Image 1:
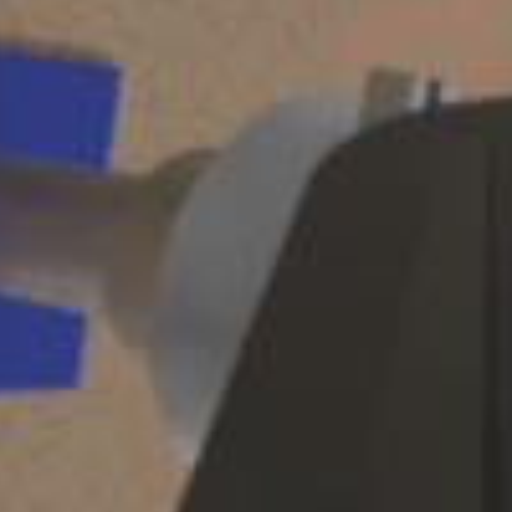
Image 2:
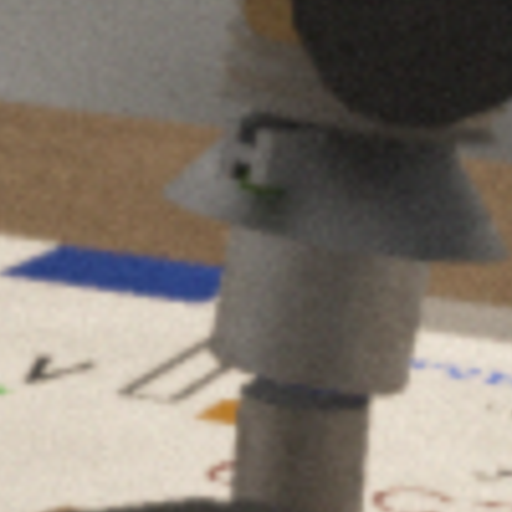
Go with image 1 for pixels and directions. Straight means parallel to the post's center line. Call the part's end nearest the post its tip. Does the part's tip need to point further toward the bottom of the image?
Yes

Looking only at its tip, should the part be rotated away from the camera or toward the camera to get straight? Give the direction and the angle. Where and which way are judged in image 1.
Toward the camera, 3.5°

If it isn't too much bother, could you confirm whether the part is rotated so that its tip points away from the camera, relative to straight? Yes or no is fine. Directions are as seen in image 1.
Yes
